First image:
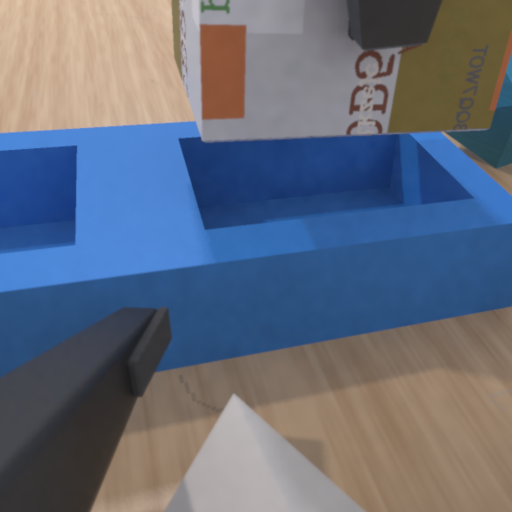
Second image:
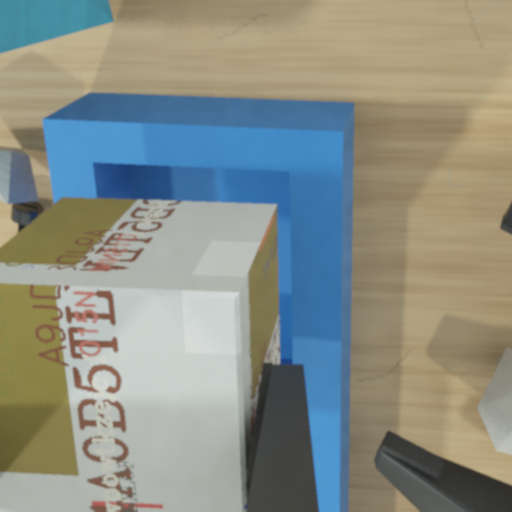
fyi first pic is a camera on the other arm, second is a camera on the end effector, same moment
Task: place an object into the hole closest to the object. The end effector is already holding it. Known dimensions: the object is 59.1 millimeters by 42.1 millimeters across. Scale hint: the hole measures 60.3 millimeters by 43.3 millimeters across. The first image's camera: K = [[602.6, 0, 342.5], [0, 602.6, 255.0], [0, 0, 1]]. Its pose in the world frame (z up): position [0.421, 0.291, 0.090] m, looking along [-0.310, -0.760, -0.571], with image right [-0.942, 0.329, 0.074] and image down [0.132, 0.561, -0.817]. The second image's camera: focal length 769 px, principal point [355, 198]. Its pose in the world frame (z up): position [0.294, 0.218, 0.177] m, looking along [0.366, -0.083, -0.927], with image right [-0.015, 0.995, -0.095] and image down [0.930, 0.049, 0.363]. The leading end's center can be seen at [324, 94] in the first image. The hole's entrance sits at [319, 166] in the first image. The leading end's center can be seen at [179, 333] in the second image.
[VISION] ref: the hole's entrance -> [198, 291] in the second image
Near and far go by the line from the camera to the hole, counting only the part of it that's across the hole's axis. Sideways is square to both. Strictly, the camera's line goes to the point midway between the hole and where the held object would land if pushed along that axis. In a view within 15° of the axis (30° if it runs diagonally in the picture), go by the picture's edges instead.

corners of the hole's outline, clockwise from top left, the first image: [178, 138], [398, 123], [474, 198], [204, 229]
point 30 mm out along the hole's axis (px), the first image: [326, 37]
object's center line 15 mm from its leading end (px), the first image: [332, 23]
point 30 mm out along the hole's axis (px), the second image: [154, 364]
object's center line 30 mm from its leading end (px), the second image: [132, 421]
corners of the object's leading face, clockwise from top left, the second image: [67, 199], [274, 206], [279, 454], [95, 445]
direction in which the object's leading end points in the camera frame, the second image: [0.05, -0.34, 0.94]
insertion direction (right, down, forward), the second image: [0.09, -0.36, 0.93]
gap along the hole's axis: 18.3 mm
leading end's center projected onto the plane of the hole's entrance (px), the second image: [203, 291]
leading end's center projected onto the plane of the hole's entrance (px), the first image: [320, 169]

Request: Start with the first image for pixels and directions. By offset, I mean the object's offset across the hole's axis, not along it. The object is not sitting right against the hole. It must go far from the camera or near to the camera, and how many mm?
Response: Far from the camera, by 1.2 mm.

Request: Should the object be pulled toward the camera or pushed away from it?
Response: pushed

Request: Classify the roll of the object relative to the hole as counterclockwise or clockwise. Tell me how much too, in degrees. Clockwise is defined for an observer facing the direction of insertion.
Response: 0.0°

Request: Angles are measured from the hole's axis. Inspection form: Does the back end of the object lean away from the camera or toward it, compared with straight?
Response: The back end leans 1.7° toward the camera.

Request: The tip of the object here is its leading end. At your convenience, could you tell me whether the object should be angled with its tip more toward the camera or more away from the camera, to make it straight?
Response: Toward

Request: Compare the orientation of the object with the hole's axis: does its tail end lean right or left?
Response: right

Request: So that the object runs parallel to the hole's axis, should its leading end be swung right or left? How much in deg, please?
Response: right, 2.5°
